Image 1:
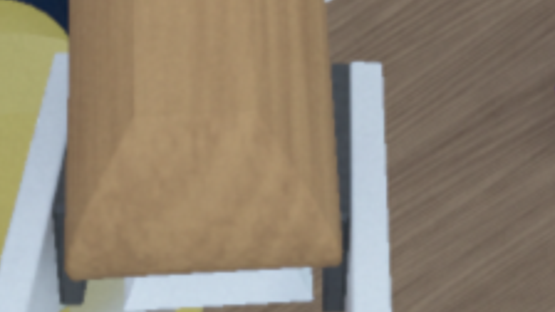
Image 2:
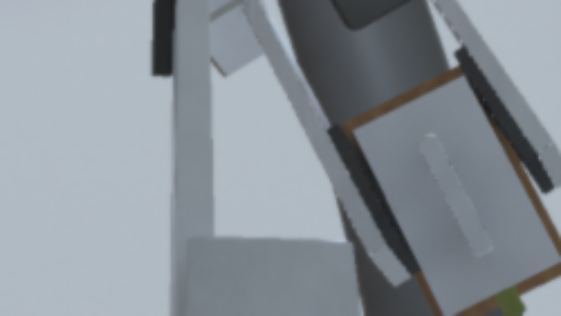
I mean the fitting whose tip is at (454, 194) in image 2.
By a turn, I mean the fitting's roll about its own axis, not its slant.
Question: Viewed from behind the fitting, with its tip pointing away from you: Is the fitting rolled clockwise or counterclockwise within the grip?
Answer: counterclockwise
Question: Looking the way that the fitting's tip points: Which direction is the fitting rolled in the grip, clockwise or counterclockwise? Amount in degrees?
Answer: 5 degrees counterclockwise
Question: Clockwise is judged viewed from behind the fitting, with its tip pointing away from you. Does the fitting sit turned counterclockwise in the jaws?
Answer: yes
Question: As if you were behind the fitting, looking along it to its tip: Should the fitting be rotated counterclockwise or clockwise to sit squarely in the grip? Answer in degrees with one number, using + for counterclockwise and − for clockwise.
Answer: -5
